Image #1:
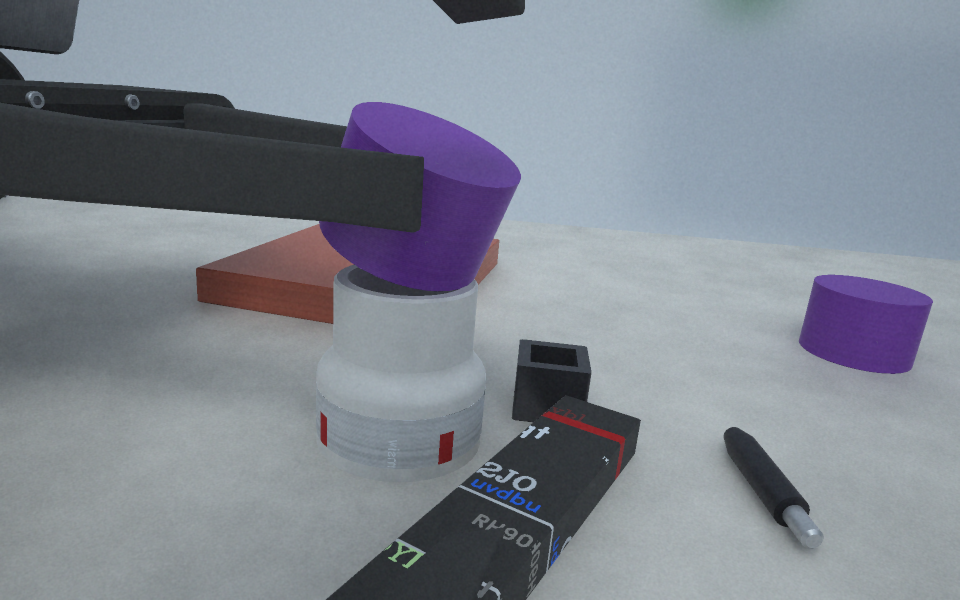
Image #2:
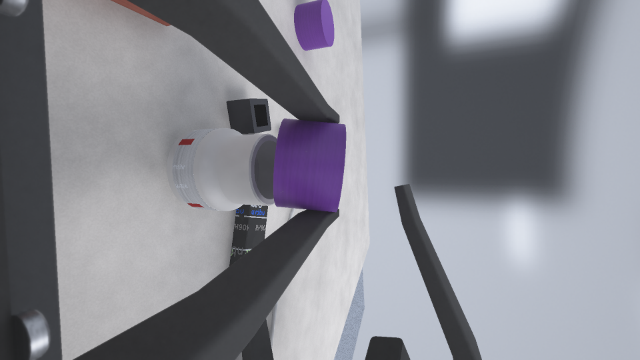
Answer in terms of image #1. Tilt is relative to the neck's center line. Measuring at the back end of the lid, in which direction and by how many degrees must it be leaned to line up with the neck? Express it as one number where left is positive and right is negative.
+17°
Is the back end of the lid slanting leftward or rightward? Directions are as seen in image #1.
It slants rightward.
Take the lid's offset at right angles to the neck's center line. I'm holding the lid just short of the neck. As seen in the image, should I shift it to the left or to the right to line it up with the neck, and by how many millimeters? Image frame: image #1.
To the right, 2 mm
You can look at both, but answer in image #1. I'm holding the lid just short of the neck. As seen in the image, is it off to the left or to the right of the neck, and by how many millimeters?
To the left, 2 mm
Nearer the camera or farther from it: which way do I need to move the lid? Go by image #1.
Nearer the camera.
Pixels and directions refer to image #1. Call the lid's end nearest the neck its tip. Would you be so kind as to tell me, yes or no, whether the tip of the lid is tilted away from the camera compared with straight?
Yes
